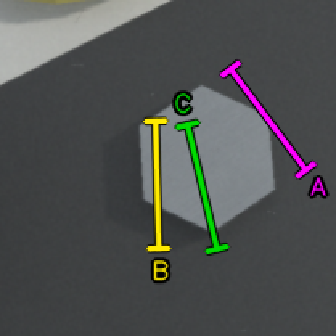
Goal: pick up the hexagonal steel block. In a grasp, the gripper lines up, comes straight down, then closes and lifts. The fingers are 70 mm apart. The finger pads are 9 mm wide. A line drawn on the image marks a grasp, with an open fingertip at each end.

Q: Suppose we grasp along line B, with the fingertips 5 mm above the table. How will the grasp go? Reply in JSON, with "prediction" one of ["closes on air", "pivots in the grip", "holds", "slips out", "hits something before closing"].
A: {"prediction": "hits something before closing"}
